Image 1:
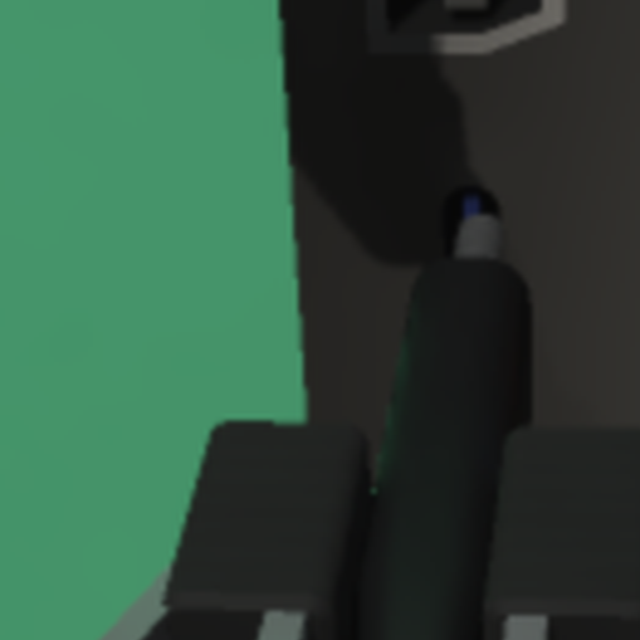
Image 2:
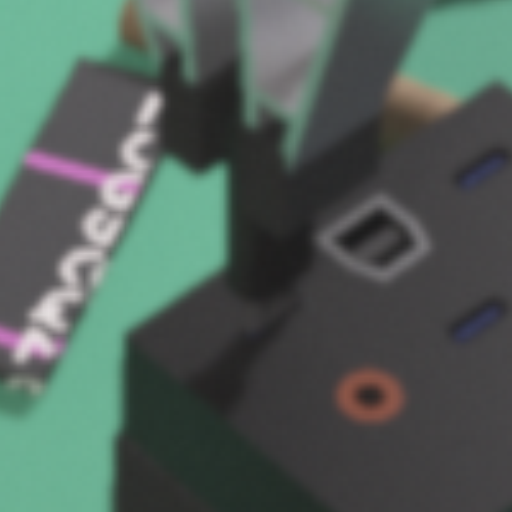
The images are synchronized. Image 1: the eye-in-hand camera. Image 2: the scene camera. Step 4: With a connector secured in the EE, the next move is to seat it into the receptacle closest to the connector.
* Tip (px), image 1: [483, 280]
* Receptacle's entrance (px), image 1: [472, 258]
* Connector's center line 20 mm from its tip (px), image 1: [452, 484]
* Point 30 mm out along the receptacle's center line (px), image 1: [460, 576]
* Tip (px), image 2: [270, 314]
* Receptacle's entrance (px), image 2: [270, 314]
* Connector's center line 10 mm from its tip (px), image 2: [270, 256]
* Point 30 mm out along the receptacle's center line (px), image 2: [284, 143]
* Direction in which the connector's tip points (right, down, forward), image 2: [0.12, 0.63, 0.77]
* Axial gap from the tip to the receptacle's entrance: 1.2 mm
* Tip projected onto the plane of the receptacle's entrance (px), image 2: [269, 320]
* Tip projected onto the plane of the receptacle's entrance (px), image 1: [484, 269]
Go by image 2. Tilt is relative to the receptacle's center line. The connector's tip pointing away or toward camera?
toward
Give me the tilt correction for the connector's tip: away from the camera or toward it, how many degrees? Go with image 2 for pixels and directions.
Away from the camera, 2.2°
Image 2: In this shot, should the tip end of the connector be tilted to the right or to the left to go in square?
It should be tilted to the left.
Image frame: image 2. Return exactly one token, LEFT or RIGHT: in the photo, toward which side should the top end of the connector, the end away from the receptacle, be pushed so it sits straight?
RIGHT
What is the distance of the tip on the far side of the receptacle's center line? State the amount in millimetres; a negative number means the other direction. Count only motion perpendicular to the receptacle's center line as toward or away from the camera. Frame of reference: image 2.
-0.9
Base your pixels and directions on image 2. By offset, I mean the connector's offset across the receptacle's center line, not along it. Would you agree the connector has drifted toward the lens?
Yes
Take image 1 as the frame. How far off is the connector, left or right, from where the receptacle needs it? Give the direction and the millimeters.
0.6 mm right
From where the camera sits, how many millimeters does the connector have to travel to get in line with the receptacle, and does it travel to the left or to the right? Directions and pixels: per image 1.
0.6 mm, to the left
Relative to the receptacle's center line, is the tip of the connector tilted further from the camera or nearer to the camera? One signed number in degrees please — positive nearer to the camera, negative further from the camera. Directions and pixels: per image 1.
0.3
